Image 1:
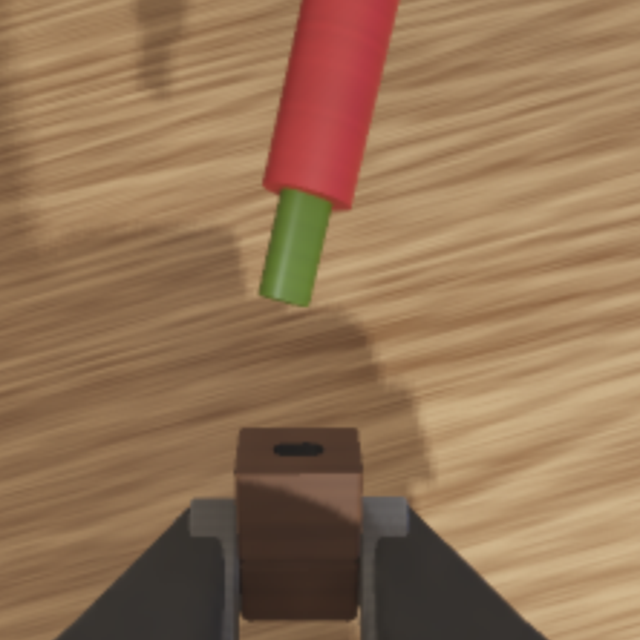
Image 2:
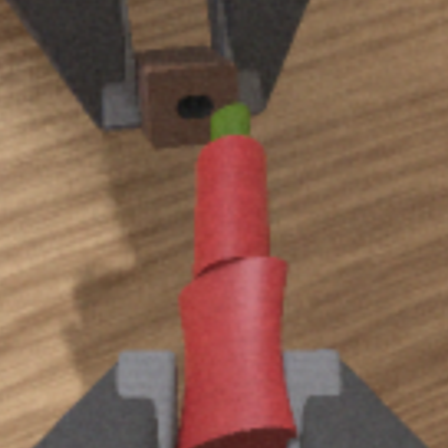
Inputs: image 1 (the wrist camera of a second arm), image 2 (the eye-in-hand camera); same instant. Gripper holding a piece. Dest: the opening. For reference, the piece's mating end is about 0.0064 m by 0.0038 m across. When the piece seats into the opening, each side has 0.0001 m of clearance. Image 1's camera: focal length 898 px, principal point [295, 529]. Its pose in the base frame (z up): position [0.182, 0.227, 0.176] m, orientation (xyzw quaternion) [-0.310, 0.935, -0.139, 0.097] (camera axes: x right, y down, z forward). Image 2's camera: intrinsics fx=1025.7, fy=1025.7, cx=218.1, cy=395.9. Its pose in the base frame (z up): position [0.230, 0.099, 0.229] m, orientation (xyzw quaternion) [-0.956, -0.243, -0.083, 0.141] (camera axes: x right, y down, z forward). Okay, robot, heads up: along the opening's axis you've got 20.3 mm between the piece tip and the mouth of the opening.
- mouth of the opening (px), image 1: [298, 449]
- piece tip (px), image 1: [283, 301]
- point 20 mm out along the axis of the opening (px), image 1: [297, 297]
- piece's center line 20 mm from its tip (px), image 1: [323, 121]
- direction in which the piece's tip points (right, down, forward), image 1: [-0.23, 0.96, 0.16]
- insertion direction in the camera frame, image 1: [0.01, 0.85, 0.53]
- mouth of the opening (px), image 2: [194, 107]
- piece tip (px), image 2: [230, 116]
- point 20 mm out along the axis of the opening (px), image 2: [220, 132]
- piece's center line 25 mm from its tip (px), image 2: [231, 219]
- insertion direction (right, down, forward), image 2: [-0.22, -0.44, 0.87]
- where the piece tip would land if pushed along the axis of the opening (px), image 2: [203, 92]
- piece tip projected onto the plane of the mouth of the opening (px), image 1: [285, 458]
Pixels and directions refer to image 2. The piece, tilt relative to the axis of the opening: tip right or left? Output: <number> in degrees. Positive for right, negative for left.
12
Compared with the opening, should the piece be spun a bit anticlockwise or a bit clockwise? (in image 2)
clockwise
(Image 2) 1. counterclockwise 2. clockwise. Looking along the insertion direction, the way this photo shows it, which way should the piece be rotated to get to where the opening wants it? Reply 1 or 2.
2
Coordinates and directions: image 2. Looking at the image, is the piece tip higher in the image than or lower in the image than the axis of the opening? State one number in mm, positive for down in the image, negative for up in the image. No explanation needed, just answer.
-2.5
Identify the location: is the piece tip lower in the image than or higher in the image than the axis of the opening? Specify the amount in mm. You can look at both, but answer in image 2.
2.5 mm higher
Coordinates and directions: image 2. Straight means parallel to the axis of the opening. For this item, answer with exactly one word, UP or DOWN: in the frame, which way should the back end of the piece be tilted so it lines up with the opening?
UP
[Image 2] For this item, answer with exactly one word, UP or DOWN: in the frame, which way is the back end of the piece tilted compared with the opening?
DOWN
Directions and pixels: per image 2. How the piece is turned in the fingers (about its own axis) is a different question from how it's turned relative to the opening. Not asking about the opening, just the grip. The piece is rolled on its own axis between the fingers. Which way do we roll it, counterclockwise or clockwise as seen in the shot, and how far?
Clockwise, 27°
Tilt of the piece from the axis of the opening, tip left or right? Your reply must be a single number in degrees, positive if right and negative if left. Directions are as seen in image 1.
-14
